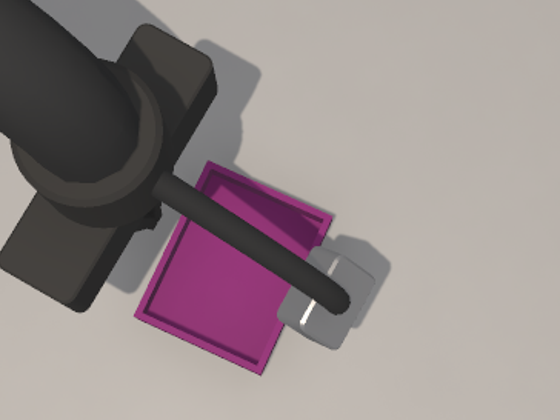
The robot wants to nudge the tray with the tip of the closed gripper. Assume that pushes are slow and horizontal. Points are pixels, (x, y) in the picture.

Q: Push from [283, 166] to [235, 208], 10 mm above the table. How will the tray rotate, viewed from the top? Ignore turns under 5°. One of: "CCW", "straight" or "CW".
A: CCW
